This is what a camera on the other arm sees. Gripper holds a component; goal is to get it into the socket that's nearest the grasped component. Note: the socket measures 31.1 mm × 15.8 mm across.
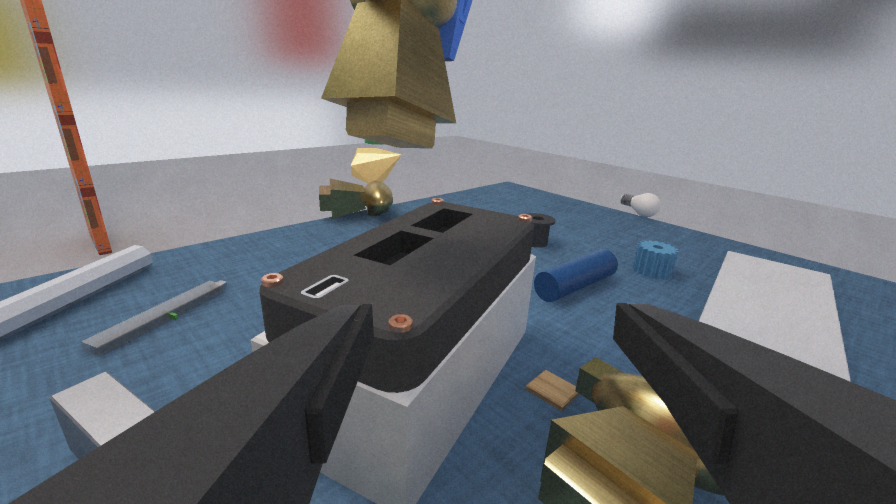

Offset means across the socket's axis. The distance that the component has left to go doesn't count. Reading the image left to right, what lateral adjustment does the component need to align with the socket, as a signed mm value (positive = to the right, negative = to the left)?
+1 mm
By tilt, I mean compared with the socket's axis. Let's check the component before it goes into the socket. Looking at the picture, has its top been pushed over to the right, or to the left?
Right
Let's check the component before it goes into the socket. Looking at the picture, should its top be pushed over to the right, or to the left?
Left
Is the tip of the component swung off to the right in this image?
No.
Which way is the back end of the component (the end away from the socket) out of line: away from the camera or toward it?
Away from the camera
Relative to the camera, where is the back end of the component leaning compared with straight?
Away from the camera
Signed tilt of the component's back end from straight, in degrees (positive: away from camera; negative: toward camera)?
+15°
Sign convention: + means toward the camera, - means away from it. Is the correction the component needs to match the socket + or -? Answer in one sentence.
The correction is -.
